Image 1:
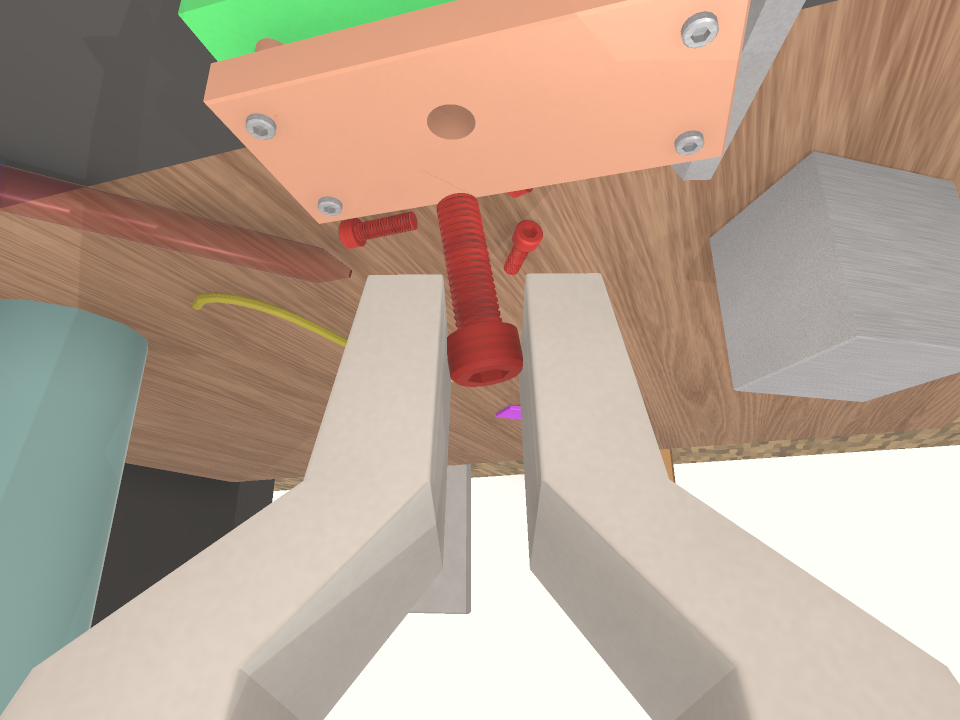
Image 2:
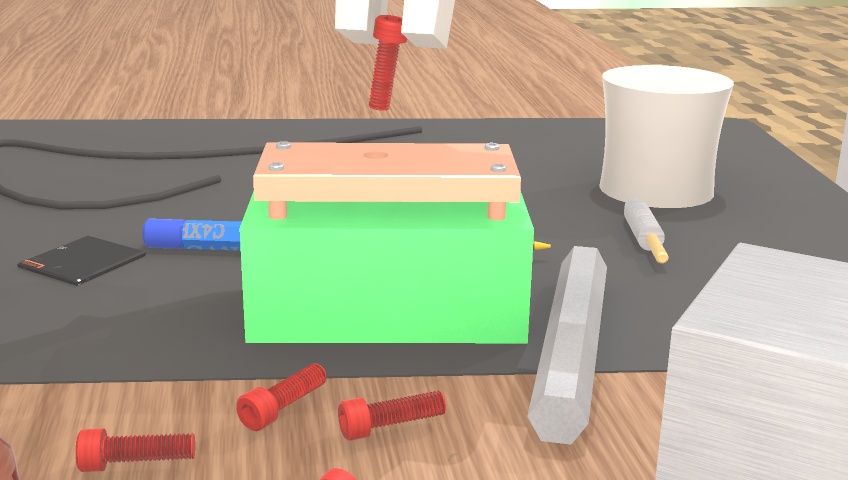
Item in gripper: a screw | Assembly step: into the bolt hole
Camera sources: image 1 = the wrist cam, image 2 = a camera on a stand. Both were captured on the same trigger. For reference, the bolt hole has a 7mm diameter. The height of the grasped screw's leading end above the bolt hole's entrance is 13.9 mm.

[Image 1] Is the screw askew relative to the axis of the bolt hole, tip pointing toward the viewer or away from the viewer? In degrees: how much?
1 deg toward
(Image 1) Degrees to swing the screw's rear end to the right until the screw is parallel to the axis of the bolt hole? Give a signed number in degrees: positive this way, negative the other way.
-10
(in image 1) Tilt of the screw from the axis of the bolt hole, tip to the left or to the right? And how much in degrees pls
10 deg left
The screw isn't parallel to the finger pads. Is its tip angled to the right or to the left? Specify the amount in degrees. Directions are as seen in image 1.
9 deg left
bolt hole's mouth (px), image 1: (451, 122)
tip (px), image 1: (457, 205)
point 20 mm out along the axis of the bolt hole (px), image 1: (449, 243)
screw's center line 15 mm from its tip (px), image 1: (475, 304)
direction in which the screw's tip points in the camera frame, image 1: [-0.17, -0.93, 0.32]
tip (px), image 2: (378, 107)
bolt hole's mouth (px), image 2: (375, 155)
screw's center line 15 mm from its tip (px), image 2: (387, 54)
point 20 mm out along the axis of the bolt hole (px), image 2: (375, 84)
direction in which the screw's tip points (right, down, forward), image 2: [-0.17, 0.89, 0.42]
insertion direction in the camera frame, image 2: [-0.01, 0.93, 0.36]
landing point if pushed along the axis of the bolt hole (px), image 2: (378, 155)
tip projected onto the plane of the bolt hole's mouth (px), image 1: (458, 123)
